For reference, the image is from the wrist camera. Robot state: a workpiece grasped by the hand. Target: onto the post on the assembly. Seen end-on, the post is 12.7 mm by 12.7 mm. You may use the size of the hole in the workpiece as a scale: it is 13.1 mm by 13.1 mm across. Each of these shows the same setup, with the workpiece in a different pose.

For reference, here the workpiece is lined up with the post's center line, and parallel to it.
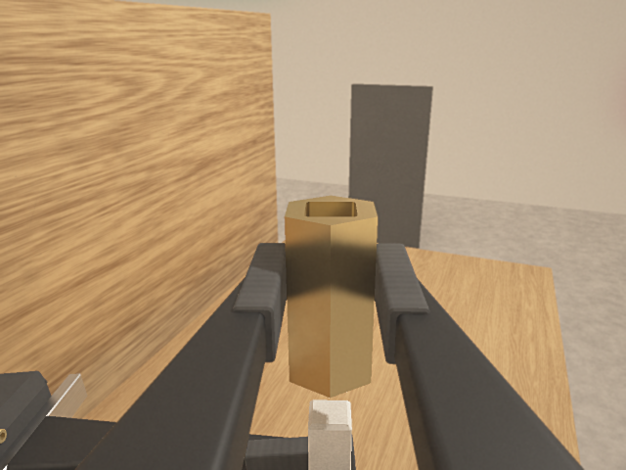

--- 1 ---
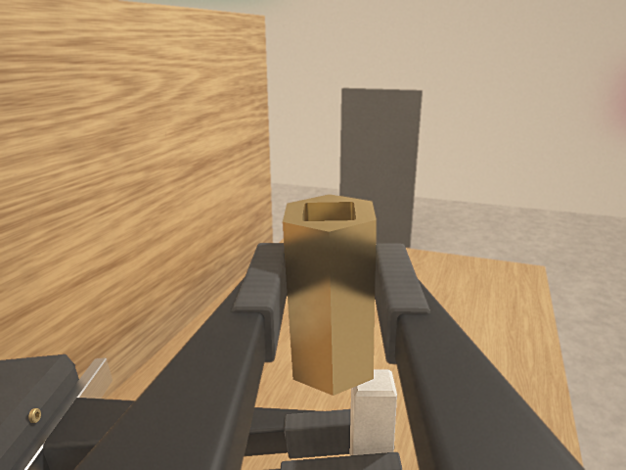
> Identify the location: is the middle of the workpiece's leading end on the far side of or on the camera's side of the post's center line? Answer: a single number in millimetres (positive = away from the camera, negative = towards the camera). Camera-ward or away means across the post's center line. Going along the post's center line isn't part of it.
-4

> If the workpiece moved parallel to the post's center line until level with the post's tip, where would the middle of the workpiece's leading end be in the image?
[332, 386]

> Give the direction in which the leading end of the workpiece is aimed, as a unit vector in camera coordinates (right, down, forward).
[0.04, 0.91, 0.40]

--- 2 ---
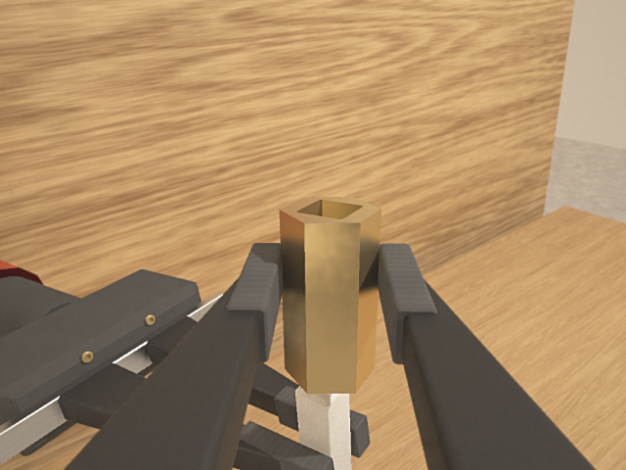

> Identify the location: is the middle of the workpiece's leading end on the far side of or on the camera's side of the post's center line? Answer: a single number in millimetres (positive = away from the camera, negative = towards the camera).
-9

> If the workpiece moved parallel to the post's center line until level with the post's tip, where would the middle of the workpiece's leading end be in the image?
[331, 403]

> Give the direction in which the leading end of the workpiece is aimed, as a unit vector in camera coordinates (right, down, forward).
[0.01, 0.94, 0.34]

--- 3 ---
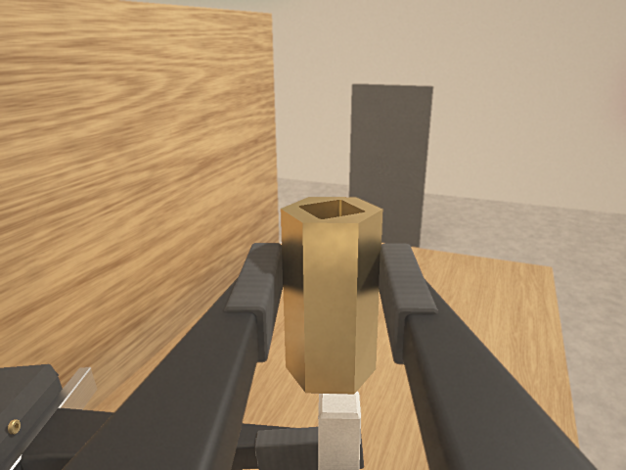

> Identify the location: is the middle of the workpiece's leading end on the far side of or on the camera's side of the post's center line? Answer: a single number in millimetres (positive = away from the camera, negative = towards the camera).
-4

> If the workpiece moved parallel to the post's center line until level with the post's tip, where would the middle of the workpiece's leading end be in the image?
[330, 409]

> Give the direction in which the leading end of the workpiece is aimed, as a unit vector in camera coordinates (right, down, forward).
[0.01, 0.94, 0.34]

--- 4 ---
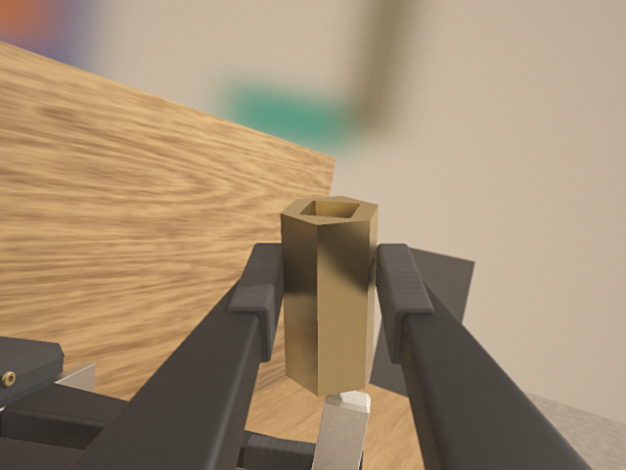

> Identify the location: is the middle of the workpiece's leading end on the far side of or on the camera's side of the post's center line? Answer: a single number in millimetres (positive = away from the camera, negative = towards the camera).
1

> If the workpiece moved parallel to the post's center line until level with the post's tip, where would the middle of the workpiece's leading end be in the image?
[326, 389]

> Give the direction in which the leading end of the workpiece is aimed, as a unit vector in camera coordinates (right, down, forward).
[0.01, 0.94, 0.34]

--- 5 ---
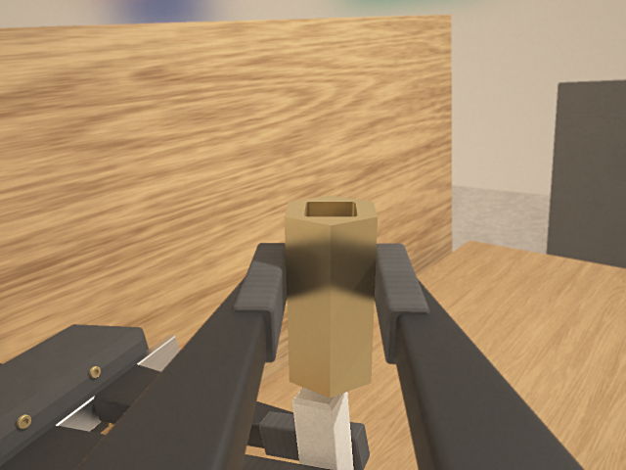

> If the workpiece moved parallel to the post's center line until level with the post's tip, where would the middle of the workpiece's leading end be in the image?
[331, 389]

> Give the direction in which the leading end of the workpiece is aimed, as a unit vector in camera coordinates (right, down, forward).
[0.01, 0.94, 0.34]

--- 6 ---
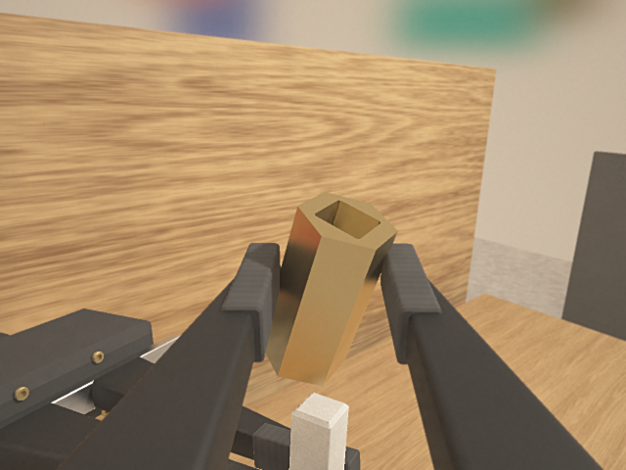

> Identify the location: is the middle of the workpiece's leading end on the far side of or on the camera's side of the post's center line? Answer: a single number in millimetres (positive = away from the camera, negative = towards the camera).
9

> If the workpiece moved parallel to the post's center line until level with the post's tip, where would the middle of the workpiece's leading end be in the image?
[300, 387]

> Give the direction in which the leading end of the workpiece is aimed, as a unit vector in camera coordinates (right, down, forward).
[-0.25, 0.82, 0.52]

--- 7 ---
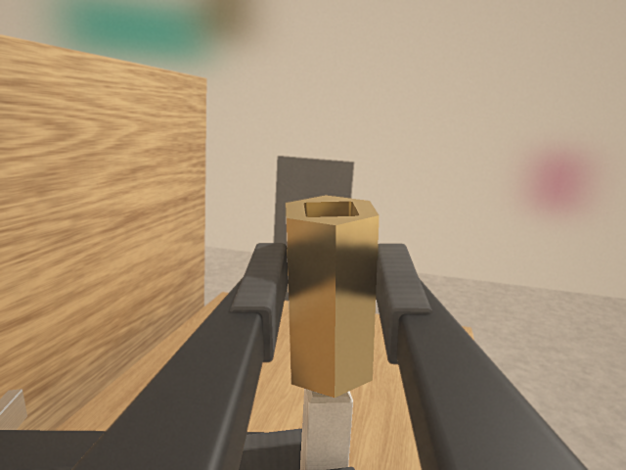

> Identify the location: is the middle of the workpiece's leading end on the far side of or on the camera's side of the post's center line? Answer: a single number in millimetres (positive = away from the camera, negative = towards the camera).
0

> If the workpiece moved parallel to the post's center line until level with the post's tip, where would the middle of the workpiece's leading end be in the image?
[328, 387]

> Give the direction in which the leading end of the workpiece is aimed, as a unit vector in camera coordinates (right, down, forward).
[0.01, 0.94, 0.34]
